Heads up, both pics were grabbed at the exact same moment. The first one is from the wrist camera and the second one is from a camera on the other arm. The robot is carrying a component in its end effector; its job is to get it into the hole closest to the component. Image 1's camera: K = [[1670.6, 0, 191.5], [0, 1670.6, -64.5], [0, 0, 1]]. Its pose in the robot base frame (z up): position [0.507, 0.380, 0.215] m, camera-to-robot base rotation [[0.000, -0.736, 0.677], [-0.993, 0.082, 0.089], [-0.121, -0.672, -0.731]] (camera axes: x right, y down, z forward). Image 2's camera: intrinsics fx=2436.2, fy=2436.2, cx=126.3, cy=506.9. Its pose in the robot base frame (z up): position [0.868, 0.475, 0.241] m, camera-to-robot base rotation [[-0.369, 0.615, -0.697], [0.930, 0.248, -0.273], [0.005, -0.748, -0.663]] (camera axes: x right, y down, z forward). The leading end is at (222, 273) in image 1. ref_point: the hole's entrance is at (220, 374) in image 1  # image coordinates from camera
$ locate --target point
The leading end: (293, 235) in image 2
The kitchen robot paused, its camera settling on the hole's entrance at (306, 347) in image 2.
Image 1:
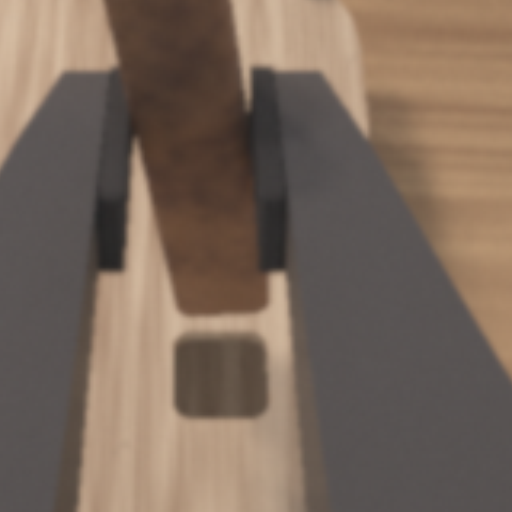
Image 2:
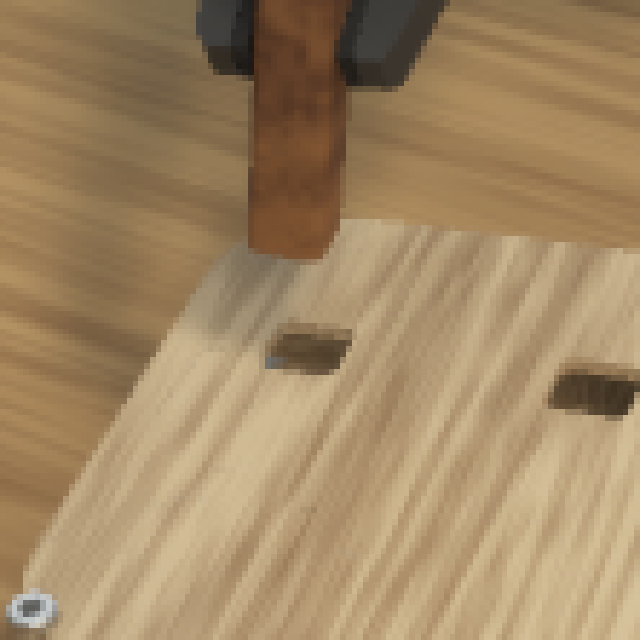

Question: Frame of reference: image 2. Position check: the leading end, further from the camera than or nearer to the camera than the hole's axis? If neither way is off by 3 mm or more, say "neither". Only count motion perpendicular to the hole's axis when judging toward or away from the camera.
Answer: neither
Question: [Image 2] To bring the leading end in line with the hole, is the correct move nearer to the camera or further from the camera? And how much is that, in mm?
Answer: 1.8 mm further
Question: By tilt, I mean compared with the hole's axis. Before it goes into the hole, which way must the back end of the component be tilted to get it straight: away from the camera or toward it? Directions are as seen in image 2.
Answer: The back end must be tilted 2° away from the camera.
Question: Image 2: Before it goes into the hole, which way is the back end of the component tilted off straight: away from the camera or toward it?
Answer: The back end is tilted 2° toward the camera.
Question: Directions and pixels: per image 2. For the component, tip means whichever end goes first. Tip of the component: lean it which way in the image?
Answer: Right
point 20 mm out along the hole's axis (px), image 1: (222, 288)
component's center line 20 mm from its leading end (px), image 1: (203, 173)
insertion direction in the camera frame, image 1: [0.00, 0.68, 0.74]
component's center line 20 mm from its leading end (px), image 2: (300, 109)
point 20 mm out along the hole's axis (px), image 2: (297, 228)
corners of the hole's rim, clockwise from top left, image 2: (281, 319), (359, 329), (333, 377), (254, 366)
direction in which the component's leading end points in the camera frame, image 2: [0.00, 0.75, 0.66]
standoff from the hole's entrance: 20.0 mm
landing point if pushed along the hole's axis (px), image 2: (302, 355)
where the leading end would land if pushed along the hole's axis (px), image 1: (220, 359)
